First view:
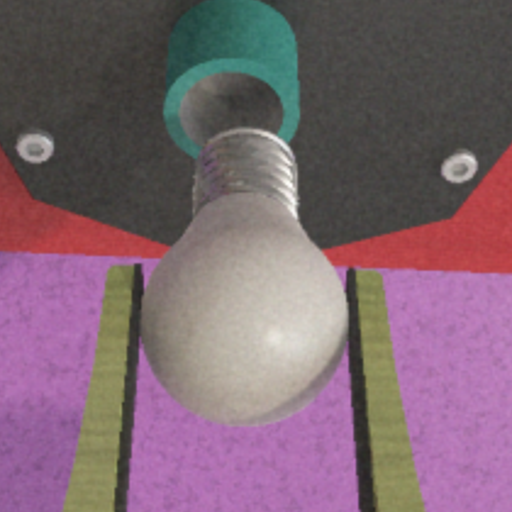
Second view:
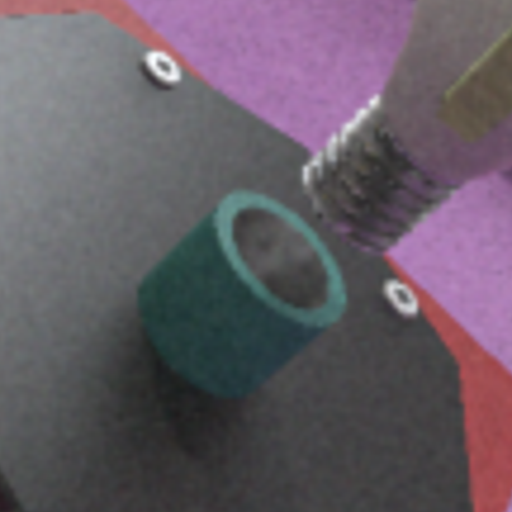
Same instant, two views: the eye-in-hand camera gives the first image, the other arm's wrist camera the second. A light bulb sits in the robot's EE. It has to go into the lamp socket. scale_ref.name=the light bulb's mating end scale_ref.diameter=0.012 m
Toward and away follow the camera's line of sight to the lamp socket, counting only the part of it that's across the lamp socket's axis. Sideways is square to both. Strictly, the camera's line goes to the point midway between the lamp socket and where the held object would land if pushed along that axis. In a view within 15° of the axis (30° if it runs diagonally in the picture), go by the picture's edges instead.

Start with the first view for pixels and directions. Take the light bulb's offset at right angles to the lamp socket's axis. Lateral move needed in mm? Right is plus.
-1.8 mm

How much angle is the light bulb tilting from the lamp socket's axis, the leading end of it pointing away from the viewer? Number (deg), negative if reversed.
0.2

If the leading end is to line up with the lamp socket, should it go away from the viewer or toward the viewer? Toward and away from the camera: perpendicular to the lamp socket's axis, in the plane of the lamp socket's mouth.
toward

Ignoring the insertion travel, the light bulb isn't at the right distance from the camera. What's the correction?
Bring it closer to the camera.
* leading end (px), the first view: (246, 164)
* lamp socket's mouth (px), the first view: (231, 114)
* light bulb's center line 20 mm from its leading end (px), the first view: (244, 285)
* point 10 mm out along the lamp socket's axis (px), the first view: (230, 168)
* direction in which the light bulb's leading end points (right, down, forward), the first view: [0.01, -0.72, 0.70]
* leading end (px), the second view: (346, 207)
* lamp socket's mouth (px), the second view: (281, 257)
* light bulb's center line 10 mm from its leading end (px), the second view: (415, 145)
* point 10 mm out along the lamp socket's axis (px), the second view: (347, 197)
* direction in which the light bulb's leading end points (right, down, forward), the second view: [-0.56, 0.61, 0.56]
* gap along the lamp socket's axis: 0.0081 m
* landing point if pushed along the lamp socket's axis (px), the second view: (293, 256)
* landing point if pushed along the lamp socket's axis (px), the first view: (246, 121)
